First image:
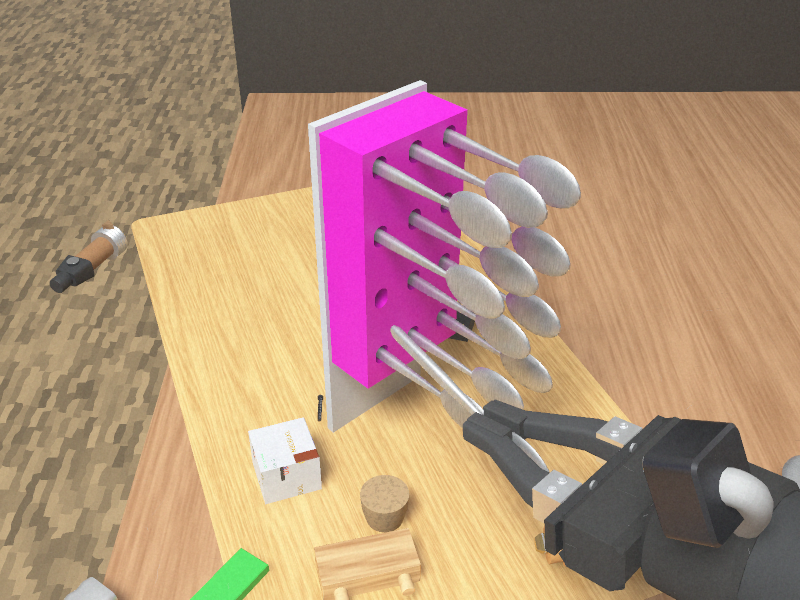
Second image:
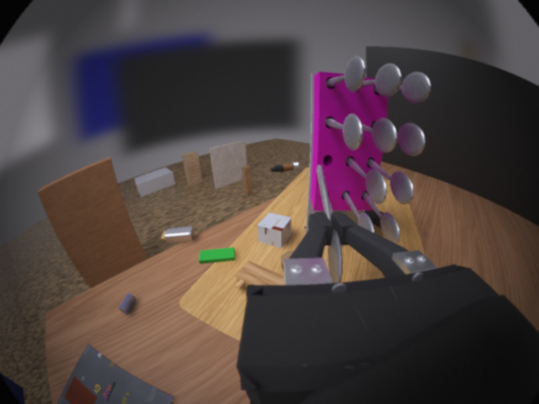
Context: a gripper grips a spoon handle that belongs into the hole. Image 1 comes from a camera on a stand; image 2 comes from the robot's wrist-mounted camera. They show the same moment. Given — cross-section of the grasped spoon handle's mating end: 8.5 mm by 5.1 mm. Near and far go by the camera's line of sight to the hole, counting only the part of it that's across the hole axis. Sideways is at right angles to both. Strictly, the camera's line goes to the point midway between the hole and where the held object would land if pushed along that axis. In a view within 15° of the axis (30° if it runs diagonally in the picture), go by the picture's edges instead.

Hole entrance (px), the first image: (381, 298)
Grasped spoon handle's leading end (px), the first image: (392, 328)
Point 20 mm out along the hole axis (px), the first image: (404, 313)
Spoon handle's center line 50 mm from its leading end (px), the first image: (449, 385)
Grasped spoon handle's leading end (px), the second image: (318, 166)
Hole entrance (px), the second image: (327, 160)
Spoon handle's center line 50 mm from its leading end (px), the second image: (325, 198)
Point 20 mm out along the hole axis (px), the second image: (331, 165)
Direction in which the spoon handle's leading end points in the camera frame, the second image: [0.07, -0.69, 0.72]
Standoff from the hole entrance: 0.0261 m
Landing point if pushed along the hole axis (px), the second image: (314, 160)
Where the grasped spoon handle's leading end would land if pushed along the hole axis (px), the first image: (362, 308)
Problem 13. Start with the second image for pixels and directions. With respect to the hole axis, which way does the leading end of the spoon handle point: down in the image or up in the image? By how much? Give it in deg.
Up, 14°
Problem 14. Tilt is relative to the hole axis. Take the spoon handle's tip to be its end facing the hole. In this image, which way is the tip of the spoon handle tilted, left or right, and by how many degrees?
Right, 2 degrees
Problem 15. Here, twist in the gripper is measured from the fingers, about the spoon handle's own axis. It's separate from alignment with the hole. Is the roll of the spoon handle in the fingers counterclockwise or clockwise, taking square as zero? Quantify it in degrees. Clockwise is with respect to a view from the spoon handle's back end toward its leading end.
Counterclockwise, 1°
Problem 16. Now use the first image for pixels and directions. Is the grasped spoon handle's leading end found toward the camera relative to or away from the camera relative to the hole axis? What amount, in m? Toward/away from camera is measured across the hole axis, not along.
Toward, 0.0103 m
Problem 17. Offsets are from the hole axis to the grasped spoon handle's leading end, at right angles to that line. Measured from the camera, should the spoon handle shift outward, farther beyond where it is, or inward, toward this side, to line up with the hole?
Outward
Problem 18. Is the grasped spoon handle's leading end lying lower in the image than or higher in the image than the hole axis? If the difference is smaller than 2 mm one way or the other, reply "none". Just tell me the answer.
Lower
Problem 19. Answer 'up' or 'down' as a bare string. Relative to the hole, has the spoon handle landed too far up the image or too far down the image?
down
